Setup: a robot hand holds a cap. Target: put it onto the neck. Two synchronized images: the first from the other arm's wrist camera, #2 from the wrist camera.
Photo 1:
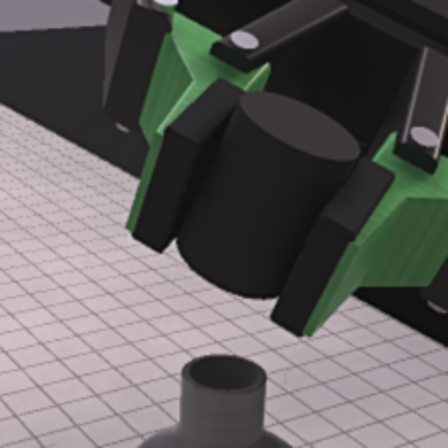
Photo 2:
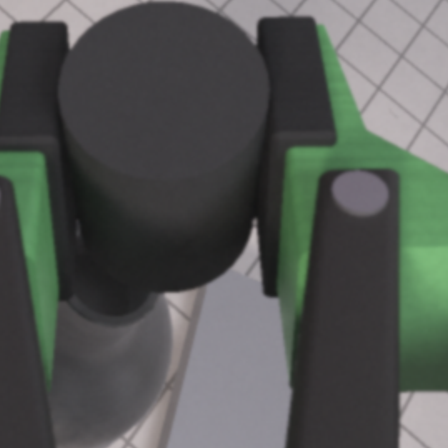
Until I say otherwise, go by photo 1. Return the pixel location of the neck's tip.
(224, 372)
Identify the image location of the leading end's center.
(231, 262)
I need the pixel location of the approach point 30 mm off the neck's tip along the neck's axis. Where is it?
(233, 196)
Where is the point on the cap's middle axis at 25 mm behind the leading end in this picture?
(299, 126)
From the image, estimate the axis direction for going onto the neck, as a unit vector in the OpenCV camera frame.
[-0.03, 0.95, 0.32]
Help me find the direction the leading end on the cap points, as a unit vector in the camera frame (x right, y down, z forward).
[-0.37, 0.82, 0.44]
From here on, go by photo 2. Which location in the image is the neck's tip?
(109, 270)
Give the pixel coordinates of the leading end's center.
(166, 210)
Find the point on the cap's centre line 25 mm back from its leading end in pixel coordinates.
(163, 87)
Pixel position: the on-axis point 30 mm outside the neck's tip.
(207, 159)
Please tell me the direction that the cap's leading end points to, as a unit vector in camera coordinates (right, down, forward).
[0.03, 0.60, 0.80]
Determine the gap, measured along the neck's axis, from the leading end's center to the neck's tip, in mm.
18.9 mm
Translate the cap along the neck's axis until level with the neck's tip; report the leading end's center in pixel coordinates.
(108, 274)
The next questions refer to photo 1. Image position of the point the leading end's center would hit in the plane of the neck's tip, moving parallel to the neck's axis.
(226, 371)
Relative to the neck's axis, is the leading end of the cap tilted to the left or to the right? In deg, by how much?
left, 20°
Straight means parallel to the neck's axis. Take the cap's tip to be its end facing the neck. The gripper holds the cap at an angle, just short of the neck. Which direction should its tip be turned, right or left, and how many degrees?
Right, 20 degrees
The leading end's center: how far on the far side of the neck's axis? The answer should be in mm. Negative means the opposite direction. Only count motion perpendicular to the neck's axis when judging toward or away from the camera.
0.5
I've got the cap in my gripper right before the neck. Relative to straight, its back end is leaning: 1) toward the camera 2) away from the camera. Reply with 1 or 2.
1
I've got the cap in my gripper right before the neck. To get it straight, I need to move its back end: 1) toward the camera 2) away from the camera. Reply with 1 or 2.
2
